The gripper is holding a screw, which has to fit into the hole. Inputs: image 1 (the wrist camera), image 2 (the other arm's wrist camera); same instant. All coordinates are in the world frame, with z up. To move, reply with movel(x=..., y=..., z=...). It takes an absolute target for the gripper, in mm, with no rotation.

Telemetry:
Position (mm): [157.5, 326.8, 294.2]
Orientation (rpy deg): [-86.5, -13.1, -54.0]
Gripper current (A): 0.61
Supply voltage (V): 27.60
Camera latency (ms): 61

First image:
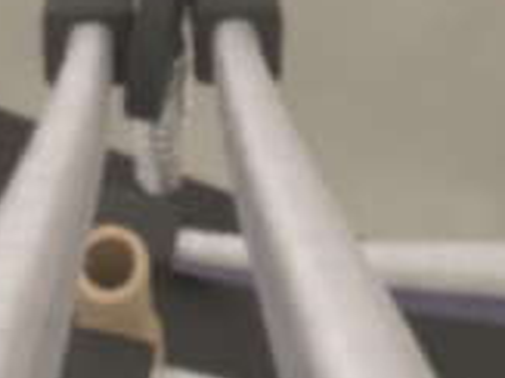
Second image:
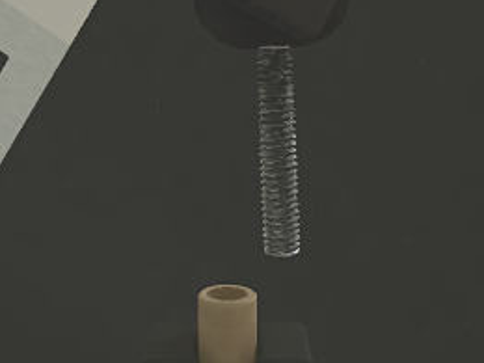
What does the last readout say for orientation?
[-86.5, -13.1, -54.0]

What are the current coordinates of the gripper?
[157.5, 326.8, 294.2]
